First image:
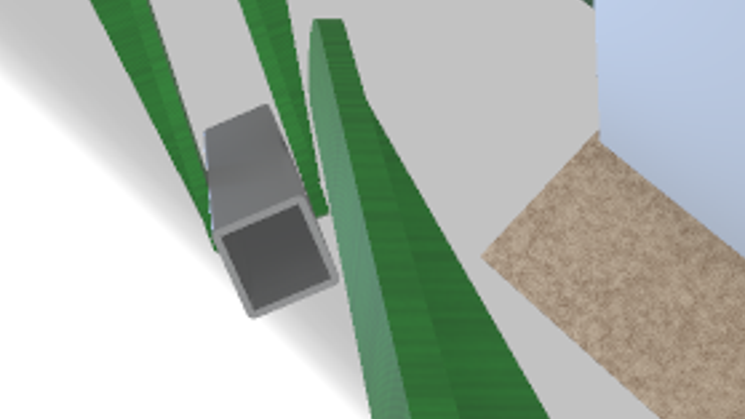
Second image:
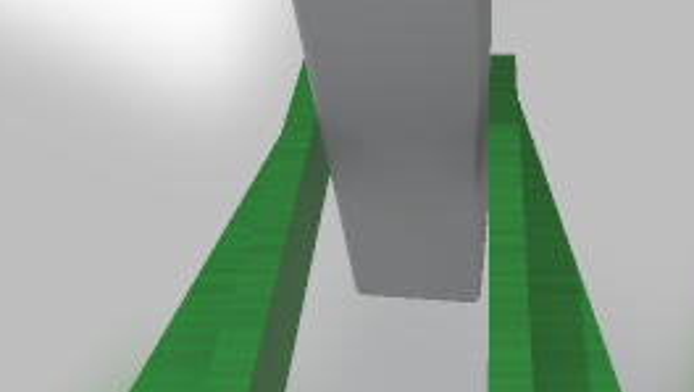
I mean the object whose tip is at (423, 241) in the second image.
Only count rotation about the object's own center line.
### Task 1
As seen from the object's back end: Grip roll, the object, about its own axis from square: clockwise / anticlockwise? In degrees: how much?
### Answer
4 degrees clockwise
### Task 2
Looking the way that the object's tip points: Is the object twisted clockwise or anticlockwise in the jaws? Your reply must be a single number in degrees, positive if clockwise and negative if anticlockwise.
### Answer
4
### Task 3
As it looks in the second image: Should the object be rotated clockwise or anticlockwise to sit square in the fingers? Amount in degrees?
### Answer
4 degrees anticlockwise
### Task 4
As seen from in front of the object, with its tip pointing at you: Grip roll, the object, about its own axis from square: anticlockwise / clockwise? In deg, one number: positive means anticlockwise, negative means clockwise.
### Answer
4
